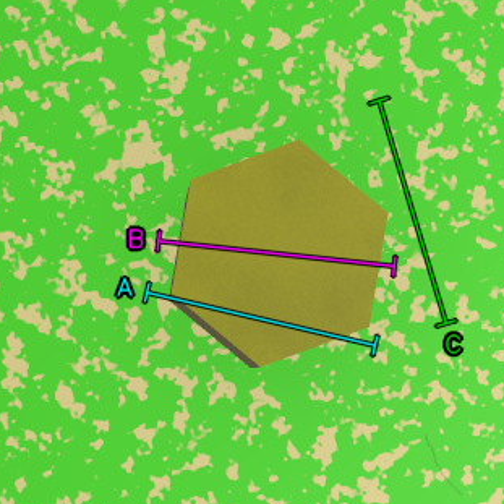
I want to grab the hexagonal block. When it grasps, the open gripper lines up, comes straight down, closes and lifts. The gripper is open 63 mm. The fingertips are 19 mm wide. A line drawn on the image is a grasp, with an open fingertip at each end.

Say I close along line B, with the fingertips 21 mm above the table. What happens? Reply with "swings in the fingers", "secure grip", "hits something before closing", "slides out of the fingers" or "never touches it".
secure grip
